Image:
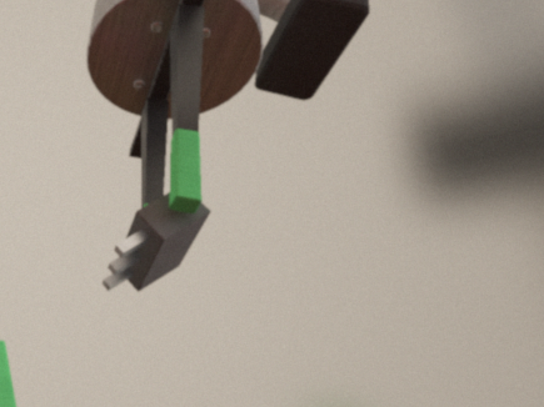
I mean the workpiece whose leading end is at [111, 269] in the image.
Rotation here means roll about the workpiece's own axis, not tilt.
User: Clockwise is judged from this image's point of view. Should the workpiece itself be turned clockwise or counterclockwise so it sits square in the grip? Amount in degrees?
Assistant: 0 deg

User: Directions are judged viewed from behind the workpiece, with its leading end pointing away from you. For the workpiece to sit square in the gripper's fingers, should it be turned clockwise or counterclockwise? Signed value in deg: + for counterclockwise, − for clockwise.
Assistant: 0
